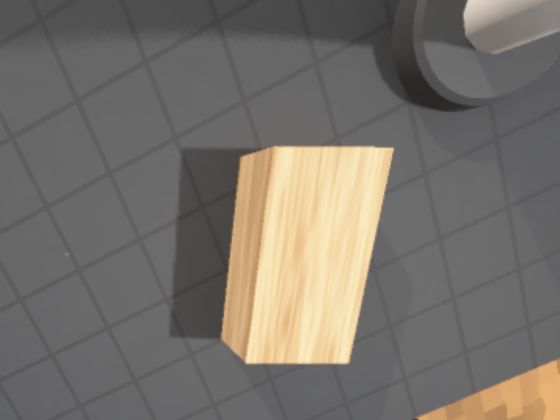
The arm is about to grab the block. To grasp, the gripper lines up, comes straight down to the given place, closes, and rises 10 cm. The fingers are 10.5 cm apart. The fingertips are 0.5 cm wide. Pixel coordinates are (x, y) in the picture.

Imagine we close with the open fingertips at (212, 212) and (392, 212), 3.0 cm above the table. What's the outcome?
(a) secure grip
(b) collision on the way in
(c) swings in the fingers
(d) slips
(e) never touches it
a
